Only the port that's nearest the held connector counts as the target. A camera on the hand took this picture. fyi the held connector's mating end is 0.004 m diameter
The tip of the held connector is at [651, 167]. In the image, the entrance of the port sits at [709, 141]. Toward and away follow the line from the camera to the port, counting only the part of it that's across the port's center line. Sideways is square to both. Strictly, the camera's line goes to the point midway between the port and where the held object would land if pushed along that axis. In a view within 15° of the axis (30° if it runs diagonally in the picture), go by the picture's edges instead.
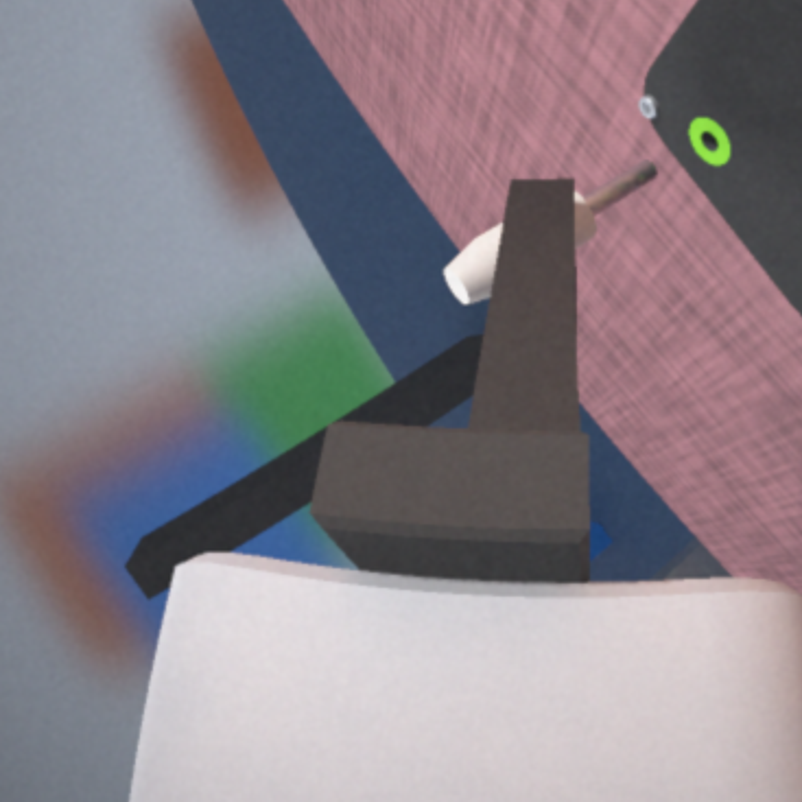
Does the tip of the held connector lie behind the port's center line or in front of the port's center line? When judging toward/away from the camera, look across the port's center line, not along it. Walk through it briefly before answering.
Tip at [651, 167], port at [709, 141]
Gap along the axis ≈ 16.8 mm
Pushed straight in, it lands at [710, 129]
Its miss has a component of 7.7 px toward the viewer
Scale that way ≈ 3.29 px/mm
Offset = 7.7 / 3.29 = 2.3 mm
So: in front
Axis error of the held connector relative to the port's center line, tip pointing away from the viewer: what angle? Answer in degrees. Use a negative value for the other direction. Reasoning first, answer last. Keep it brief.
If it were straight, the held connector would be seen about 55° from end-on
It's seen about 55° from end-on
Its rear end leans 55 - 55 = 0°
So: 0
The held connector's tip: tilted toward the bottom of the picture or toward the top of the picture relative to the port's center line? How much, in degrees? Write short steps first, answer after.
Tip at [651, 167]
30 mm back along its center line: [520, 247]
If it were straight, that would be at [522, 251]
The difference has a component of 3.8 px toward the top of the picture
At about 6.23 px/mm, that's 3.8 / 6.23 = 0.6 mm
Its rear end leans asin(0.6 / 30) = 1° that way, so its tip points toward the bottom of the picture
So: down, 1 degree
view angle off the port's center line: 50 degrees
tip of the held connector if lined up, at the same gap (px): [651, 180]
